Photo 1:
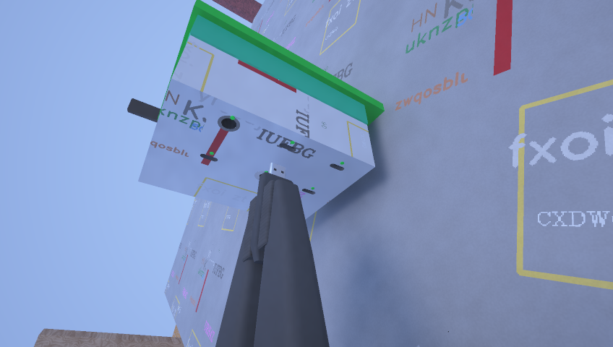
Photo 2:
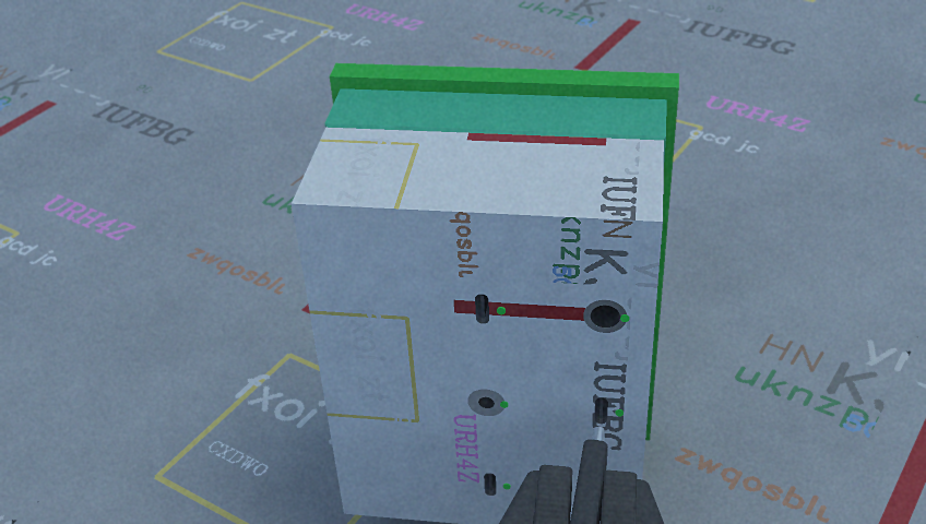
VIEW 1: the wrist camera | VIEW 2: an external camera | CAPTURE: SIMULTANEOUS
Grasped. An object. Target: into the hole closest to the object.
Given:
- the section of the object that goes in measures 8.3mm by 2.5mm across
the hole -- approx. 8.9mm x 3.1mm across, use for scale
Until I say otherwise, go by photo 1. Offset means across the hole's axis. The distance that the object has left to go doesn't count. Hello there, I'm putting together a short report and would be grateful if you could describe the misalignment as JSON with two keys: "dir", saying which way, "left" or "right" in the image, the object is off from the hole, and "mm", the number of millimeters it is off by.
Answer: {"dir": "left", "mm": 4.2}
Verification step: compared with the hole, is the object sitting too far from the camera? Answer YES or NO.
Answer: NO
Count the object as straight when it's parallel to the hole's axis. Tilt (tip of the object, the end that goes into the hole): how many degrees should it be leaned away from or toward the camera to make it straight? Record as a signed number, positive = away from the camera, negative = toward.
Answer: 3°
